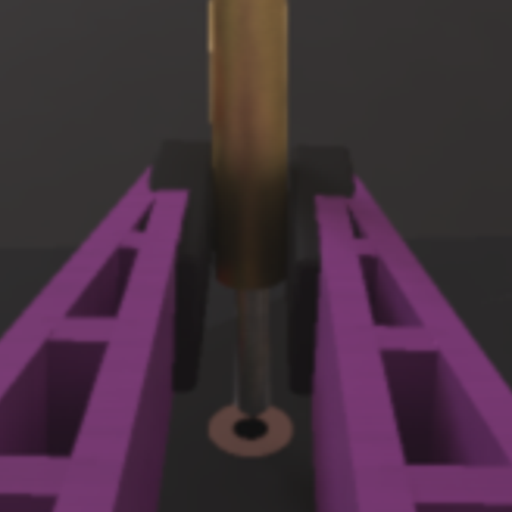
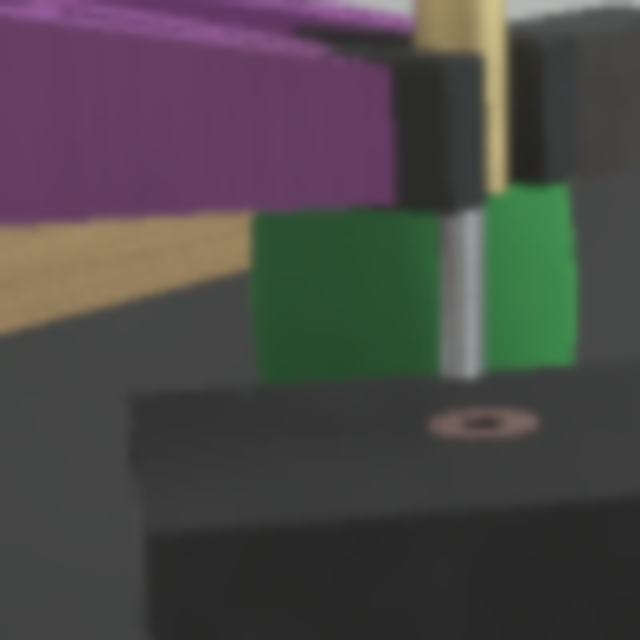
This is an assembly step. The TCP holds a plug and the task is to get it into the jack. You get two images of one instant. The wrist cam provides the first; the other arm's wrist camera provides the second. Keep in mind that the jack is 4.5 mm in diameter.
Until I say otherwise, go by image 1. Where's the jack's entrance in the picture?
[250, 428]

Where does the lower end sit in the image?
[253, 409]

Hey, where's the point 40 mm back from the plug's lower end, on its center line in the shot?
[249, 92]

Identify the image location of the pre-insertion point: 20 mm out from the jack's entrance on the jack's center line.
[258, 279]

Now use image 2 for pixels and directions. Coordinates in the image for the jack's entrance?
[483, 423]

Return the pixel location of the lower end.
[462, 378]

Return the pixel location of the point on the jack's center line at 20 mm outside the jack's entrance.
[476, 214]

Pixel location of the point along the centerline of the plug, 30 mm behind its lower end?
[460, 60]

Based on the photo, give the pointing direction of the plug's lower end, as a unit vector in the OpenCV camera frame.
[0.00, 0.99, 0.14]

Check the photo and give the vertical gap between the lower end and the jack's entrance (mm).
4.1 mm

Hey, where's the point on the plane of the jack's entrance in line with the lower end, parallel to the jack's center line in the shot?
[463, 421]

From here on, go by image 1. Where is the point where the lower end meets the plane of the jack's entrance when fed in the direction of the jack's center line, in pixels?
[251, 440]

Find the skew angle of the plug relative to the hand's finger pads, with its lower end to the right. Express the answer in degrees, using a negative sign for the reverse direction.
3.2

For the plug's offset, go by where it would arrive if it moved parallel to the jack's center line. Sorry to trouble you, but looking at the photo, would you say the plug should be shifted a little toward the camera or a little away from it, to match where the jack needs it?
away

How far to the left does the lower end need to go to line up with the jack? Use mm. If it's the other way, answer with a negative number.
0.2

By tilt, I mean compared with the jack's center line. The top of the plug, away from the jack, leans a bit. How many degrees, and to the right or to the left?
3.2° to the left

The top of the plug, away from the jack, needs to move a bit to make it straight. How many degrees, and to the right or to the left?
3.2° to the right

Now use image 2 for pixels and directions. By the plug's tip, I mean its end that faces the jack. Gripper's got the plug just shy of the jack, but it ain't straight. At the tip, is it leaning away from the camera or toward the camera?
Toward

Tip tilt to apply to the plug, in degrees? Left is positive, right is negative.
-1.7°

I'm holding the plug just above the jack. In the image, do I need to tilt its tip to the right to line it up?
Yes
